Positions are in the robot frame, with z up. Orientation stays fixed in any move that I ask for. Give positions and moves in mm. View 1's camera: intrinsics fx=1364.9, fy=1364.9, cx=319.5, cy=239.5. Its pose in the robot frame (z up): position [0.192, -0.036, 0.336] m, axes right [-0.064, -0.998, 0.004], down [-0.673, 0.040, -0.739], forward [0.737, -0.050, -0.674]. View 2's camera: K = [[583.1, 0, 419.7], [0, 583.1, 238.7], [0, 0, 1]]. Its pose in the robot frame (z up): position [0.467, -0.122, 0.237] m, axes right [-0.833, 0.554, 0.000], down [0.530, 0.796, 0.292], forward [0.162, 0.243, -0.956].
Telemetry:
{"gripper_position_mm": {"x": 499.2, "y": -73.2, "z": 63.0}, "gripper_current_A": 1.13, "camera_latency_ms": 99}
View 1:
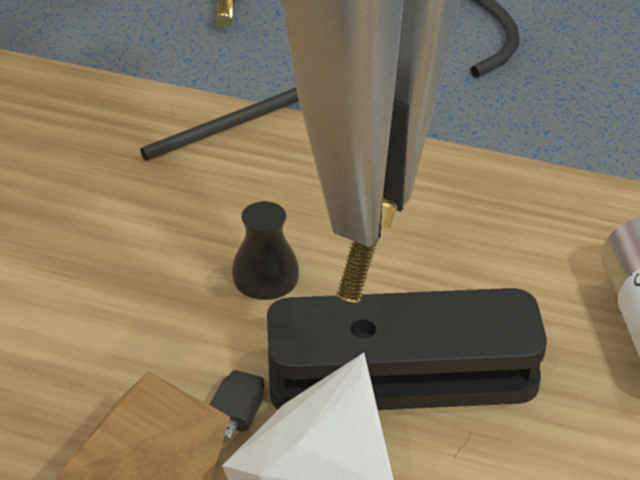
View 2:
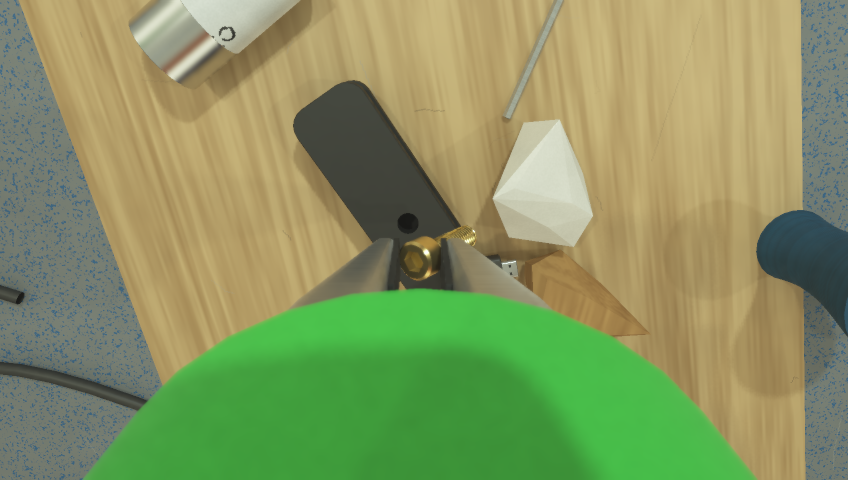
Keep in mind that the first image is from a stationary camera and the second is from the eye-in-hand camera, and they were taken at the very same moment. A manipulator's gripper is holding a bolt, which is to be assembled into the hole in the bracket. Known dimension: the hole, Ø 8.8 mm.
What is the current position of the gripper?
{"x": 499.2, "y": -73.2, "z": 63.0}
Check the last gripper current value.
1.13 A
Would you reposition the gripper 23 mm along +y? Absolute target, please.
{"x": 499.2, "y": -50.2, "z": 63.0}
